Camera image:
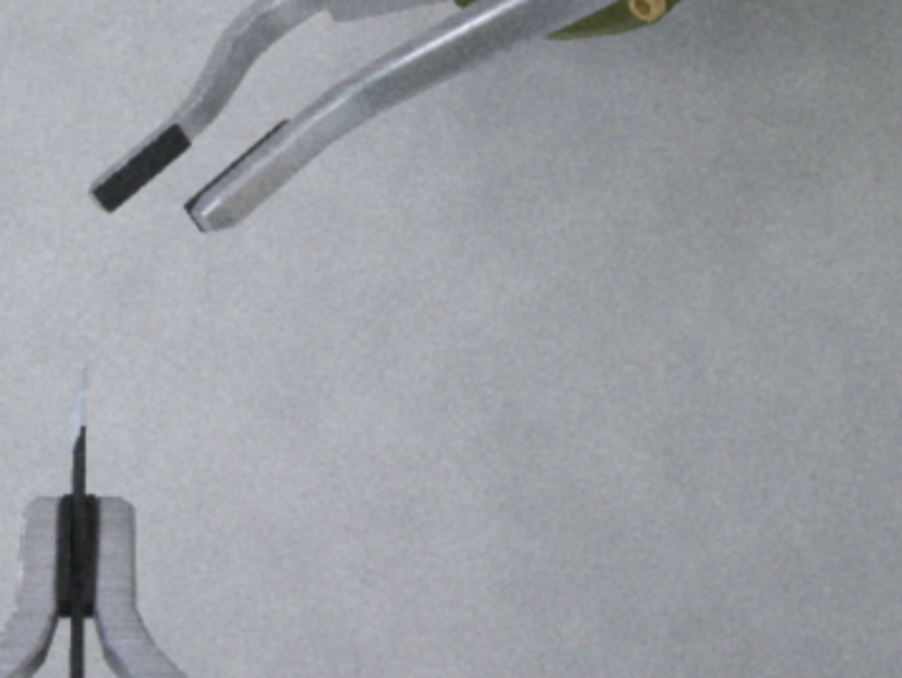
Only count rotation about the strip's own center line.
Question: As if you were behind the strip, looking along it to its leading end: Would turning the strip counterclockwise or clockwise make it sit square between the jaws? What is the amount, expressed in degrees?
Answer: counterclockwise, 10°
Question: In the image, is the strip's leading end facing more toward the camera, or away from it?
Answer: away
